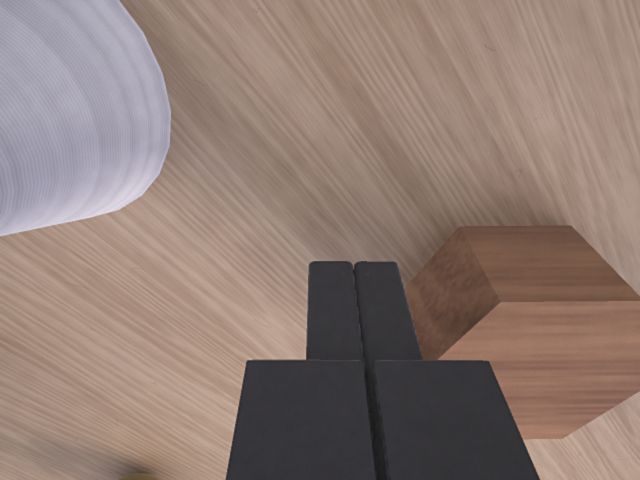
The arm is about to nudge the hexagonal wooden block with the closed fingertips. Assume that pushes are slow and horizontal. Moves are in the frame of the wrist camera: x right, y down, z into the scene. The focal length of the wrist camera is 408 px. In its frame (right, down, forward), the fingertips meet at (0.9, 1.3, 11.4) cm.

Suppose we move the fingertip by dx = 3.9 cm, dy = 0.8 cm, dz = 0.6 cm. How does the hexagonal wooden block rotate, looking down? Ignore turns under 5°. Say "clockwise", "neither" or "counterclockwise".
clockwise

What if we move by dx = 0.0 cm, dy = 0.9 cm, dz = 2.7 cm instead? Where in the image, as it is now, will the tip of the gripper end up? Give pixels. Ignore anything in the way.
(345, 302)
